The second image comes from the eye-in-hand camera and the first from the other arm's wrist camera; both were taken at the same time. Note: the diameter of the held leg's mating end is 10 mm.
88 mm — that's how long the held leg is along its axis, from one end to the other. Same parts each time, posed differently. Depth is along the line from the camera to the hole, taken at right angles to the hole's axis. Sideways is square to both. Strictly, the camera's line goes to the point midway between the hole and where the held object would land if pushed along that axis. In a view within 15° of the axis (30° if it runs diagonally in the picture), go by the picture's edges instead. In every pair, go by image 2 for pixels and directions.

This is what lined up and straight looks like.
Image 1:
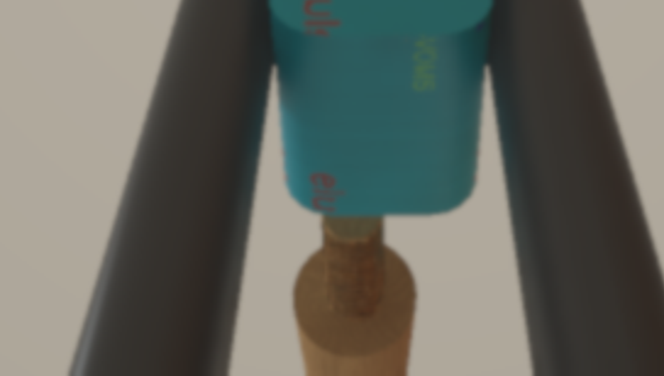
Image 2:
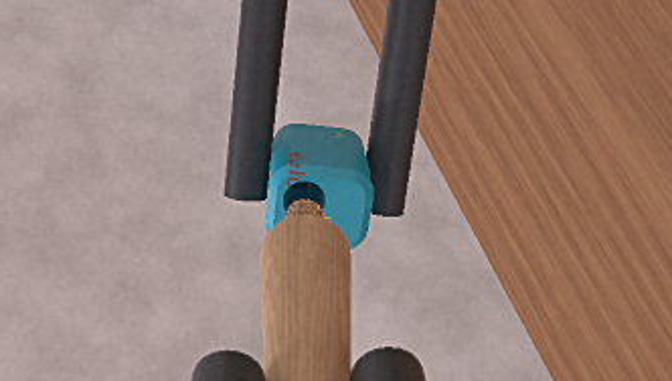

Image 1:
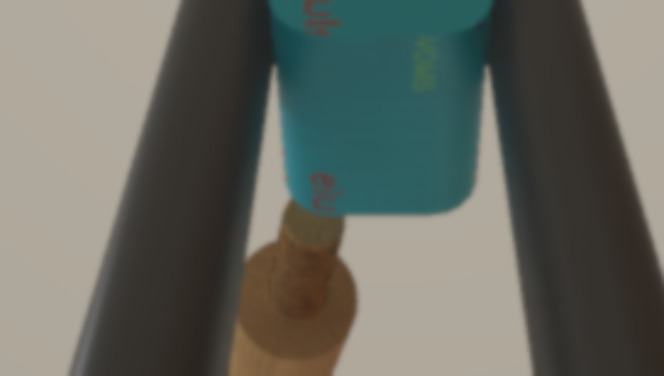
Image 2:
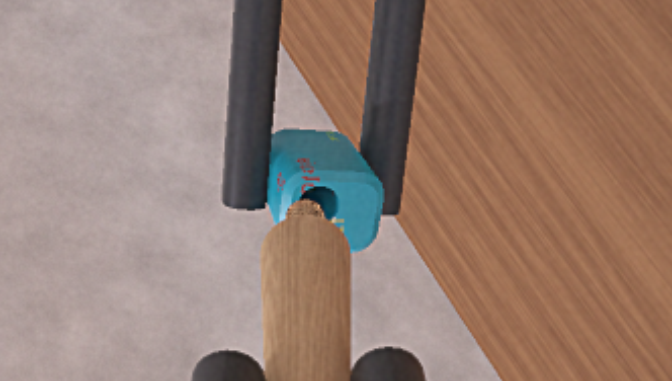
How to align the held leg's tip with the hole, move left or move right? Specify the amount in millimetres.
right, 4.4 mm
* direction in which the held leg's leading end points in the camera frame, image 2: [-0.01, -0.42, 0.91]

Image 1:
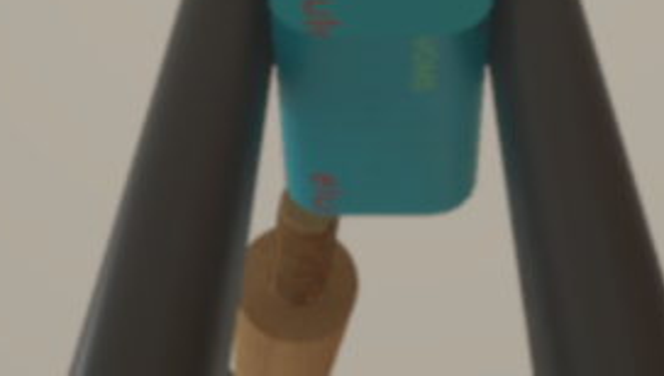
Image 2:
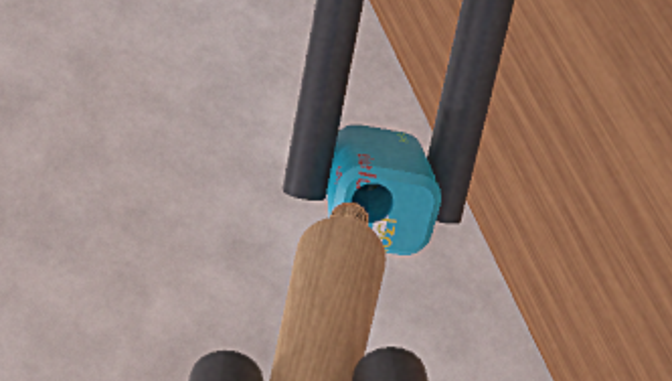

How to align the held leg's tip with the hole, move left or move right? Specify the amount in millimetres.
right, 6.5 mm
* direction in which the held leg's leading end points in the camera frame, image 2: [0.13, -0.41, 0.90]
